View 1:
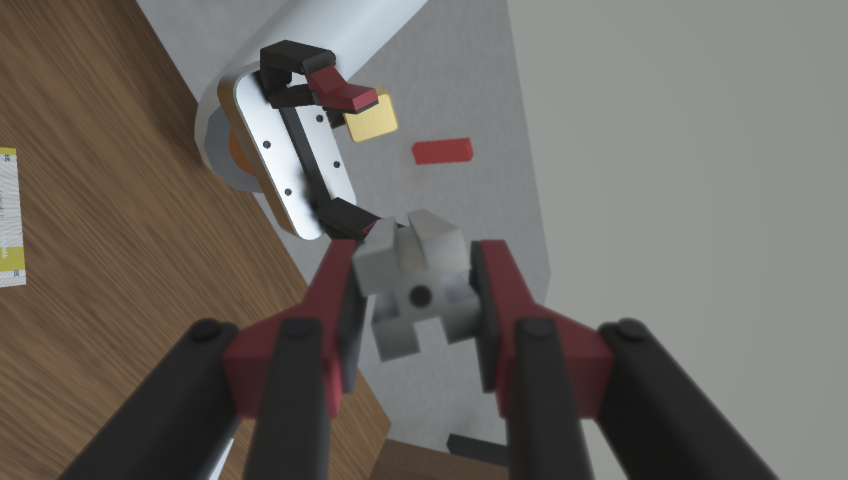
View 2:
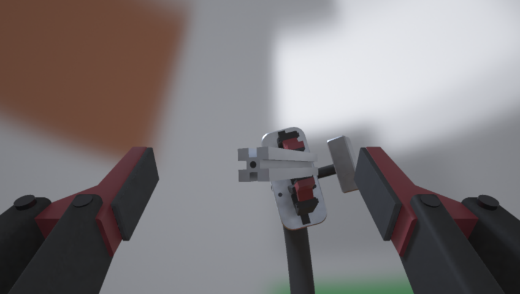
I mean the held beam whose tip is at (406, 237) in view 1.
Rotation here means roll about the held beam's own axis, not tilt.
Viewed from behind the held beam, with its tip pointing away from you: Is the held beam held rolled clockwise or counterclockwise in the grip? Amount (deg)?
14° counterclockwise
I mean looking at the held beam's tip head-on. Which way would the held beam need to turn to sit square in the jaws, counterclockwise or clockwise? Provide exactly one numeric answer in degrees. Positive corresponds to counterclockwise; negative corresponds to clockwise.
14
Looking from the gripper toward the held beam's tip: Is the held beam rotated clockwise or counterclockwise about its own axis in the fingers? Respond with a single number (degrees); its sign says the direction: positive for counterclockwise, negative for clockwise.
14
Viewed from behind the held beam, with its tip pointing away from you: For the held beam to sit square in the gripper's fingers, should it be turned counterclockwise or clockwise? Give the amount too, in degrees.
14° clockwise
